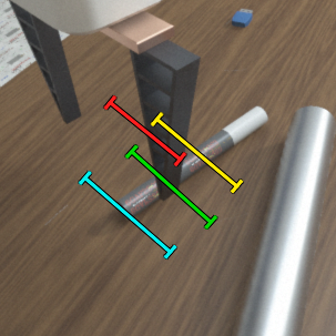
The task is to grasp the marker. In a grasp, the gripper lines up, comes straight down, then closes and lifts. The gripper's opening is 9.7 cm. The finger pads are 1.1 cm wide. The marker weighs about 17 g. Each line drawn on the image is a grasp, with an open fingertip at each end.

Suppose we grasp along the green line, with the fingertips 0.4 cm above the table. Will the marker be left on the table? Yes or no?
No
